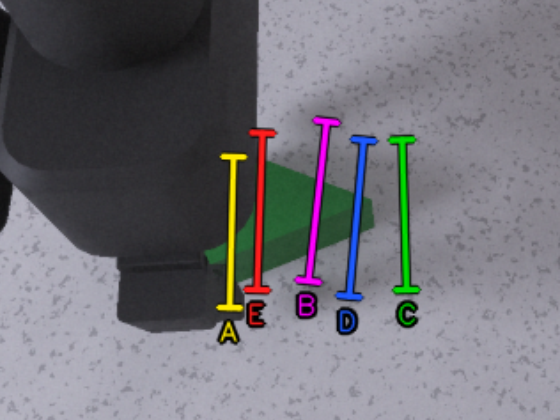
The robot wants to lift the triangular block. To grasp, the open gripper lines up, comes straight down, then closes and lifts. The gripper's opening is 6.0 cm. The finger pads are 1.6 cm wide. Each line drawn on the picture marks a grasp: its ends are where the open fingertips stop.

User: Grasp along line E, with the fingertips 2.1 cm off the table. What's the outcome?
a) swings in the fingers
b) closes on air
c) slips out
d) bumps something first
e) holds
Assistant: e
